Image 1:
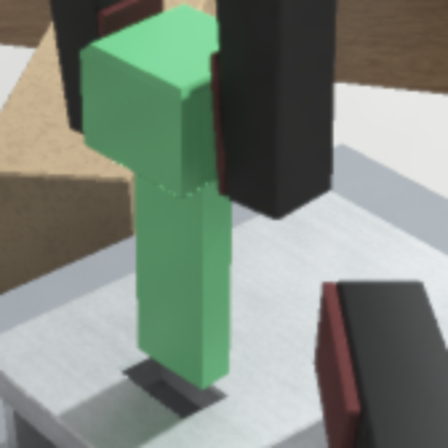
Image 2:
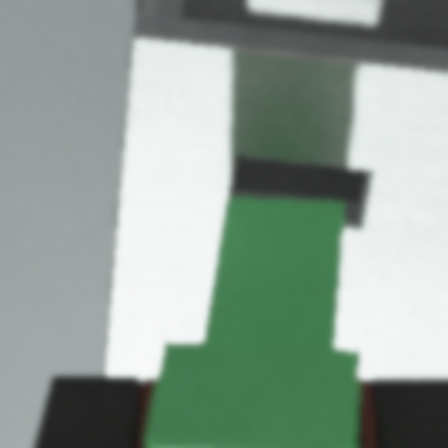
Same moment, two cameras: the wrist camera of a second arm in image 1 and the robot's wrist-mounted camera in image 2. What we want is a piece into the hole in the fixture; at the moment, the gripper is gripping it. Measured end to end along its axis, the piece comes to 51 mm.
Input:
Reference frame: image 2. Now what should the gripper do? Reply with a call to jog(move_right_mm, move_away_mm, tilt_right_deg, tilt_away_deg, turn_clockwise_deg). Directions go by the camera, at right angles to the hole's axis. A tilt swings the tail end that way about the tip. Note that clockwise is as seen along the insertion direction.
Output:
jog(1.6, -1.2, 3, -1, 6)
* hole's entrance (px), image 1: (171, 382)
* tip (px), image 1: (183, 360)
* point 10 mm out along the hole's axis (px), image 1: (167, 325)
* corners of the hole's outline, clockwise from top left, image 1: (120, 368), (159, 349), (223, 396), (183, 416)
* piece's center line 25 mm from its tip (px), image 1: (182, 215)
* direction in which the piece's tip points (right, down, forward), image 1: [0.03, 0.84, 0.54]
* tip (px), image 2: (284, 219)
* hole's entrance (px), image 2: (298, 193)
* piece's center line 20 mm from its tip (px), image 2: (273, 323)
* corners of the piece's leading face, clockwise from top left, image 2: (225, 197), (344, 202), (343, 242), (226, 237)
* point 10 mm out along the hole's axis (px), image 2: (298, 240)
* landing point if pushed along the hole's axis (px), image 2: (285, 201)
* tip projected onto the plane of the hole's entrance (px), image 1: (184, 382)
